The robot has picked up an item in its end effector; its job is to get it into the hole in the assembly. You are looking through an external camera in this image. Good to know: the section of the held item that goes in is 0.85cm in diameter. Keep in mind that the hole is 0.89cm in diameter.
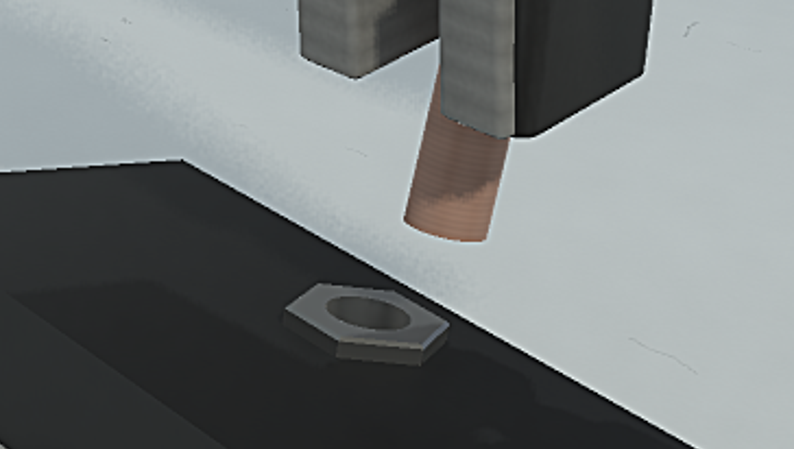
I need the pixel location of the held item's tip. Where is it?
(445, 227)
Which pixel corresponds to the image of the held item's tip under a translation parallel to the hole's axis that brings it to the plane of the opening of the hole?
(423, 339)
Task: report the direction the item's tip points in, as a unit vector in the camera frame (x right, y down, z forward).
[-0.21, 0.96, 0.20]
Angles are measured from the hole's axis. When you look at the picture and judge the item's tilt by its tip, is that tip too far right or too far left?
The tip is too far left.
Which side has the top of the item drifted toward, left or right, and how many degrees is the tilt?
Right, 2°
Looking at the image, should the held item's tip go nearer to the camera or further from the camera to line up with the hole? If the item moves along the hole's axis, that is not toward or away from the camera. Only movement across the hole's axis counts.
Further
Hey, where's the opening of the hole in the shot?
(368, 313)
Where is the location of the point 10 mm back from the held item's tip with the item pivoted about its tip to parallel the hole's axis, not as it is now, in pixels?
(464, 132)
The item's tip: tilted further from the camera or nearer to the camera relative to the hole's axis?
Nearer
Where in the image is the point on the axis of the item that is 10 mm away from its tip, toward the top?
(467, 131)
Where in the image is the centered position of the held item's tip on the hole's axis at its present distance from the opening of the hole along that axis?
(389, 203)
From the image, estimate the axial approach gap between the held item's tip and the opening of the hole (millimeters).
11.9
